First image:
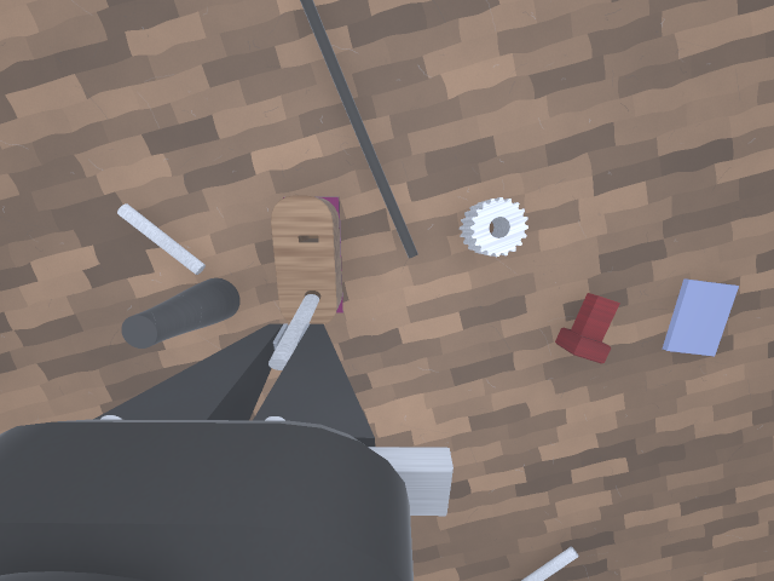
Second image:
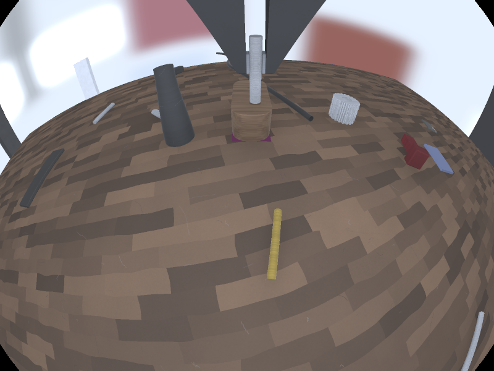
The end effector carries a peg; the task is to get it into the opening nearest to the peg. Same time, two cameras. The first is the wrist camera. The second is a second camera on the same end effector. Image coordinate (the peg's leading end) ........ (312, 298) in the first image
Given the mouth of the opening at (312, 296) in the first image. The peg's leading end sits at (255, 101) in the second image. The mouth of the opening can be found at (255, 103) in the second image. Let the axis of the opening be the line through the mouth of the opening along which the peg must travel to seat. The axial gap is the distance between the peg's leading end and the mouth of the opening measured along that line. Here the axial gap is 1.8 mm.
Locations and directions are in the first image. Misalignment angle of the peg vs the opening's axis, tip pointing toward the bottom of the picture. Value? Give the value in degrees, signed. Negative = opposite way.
-11
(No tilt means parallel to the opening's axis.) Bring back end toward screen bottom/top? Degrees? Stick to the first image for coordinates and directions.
Toward screen top, 11°
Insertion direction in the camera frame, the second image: [0.00, 0.58, 0.81]
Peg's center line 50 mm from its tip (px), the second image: (255, 39)
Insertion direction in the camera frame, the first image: [-0.02, -0.26, 0.97]
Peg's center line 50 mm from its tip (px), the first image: (281, 360)
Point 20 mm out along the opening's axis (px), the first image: (303, 308)
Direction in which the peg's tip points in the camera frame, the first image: [0.01, -0.43, 0.90]
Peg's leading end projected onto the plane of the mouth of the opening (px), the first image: (312, 297)
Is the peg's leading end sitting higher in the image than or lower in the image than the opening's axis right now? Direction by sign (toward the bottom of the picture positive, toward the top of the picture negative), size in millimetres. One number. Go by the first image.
1
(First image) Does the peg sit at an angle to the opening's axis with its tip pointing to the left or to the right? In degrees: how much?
Right, 2 degrees
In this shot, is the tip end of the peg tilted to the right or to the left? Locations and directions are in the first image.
It's tilted to the right.
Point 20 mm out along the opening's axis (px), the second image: (255, 79)
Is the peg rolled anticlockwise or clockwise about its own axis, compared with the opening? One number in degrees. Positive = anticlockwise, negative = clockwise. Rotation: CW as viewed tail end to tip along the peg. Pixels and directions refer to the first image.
0
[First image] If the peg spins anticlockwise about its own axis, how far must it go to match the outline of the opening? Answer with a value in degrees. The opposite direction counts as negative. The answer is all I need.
0
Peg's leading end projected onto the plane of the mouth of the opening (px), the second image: (255, 103)
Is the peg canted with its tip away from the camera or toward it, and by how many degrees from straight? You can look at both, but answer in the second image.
Tip away from the camera, 11°
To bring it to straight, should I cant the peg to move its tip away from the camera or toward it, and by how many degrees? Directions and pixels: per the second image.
Tip toward the camera, 11°
